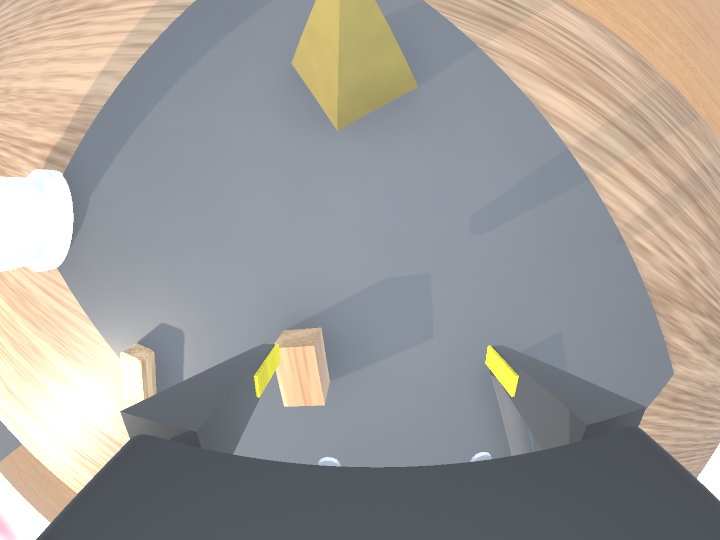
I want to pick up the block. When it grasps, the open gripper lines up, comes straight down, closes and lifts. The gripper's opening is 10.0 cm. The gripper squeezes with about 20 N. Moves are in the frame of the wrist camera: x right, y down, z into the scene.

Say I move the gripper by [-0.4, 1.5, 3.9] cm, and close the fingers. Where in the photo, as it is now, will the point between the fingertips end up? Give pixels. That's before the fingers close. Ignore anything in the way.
[373, 362]

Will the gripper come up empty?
Yes
